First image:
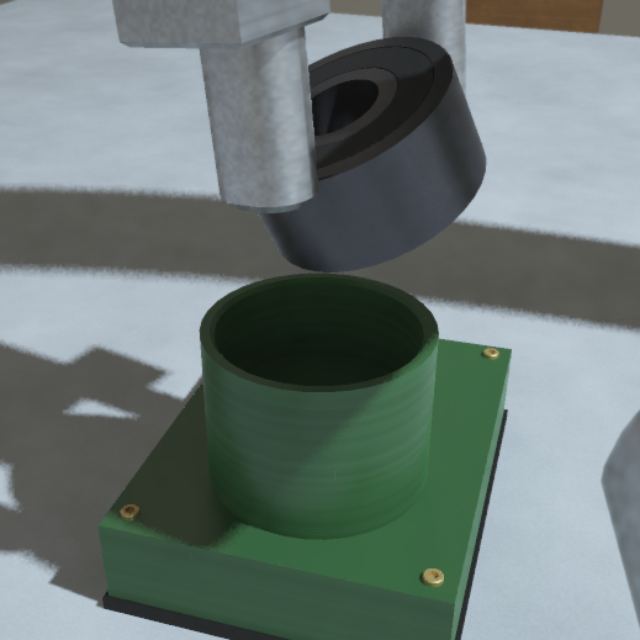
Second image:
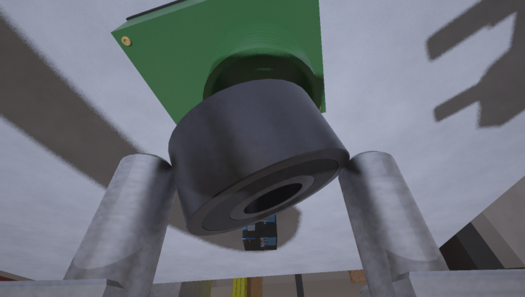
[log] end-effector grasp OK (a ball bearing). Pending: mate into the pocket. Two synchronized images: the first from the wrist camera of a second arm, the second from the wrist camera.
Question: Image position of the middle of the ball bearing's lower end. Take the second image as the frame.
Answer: (246, 138)
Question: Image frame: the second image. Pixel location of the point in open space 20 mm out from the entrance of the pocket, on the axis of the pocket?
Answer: (263, 137)
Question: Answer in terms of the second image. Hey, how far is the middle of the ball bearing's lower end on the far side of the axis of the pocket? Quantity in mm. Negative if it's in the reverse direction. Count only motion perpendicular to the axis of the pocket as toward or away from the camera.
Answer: -9.9
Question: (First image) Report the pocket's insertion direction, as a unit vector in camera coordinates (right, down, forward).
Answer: [0.01, 0.85, 0.52]
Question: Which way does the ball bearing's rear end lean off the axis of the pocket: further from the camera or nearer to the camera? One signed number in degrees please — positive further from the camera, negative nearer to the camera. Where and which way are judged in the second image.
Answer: 15
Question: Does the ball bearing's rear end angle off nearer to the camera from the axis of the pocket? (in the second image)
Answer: No
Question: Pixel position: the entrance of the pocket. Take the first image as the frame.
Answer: (318, 326)
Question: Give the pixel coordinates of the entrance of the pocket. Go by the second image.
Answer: (262, 108)
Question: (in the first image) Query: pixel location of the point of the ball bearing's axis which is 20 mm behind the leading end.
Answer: (338, 113)
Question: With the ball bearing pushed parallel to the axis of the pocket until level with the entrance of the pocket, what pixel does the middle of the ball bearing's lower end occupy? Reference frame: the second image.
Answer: (248, 88)
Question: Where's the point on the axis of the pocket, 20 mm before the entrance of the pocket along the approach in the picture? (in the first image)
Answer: (319, 244)
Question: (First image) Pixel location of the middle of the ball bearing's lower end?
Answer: (375, 193)
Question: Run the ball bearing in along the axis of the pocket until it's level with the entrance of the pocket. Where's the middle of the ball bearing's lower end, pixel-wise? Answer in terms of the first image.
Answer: (370, 327)
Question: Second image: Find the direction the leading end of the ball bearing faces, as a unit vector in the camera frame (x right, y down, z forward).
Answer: [-0.39, -0.80, 0.45]
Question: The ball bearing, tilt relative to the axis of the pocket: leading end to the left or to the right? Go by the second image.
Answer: Left
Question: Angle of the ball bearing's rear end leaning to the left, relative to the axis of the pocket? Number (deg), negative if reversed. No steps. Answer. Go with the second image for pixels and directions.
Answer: -22
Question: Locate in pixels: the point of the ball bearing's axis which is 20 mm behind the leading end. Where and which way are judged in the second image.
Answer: (271, 194)
